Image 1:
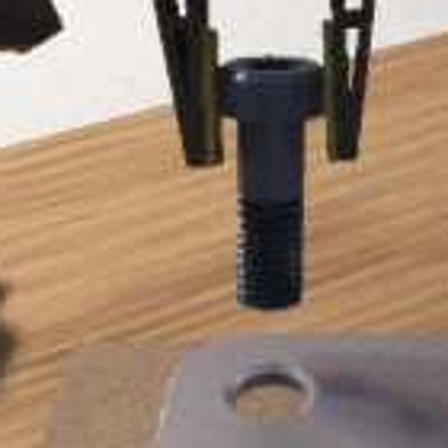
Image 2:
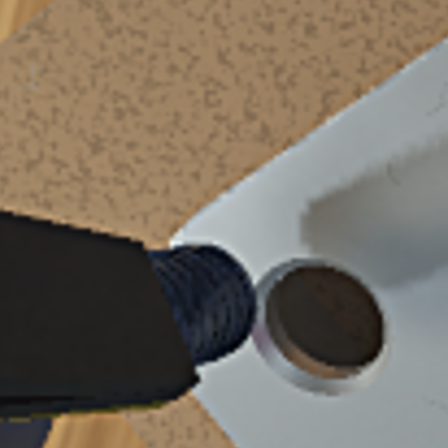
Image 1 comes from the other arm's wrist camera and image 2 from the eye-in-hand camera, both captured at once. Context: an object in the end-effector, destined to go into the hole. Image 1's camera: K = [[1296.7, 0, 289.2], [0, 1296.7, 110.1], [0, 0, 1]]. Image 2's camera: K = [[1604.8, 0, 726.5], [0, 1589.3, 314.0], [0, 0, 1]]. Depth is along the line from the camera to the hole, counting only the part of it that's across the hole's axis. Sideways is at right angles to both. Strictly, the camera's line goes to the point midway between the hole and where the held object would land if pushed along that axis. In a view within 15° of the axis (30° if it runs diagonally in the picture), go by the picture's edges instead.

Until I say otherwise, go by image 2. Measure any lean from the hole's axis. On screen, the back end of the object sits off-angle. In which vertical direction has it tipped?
Up
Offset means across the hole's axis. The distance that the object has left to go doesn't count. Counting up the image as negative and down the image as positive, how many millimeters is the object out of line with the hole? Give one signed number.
-9.6 mm
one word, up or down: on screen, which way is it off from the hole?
up
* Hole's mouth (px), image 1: (270, 391)
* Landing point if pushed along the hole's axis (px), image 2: (260, 255)
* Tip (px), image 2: (206, 300)
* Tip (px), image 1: (269, 299)
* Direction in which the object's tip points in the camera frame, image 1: [-0.01, 0.97, 0.23]
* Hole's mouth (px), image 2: (319, 327)
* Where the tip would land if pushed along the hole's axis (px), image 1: (272, 356)
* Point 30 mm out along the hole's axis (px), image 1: (261, 244)
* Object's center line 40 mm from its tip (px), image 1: (271, 76)
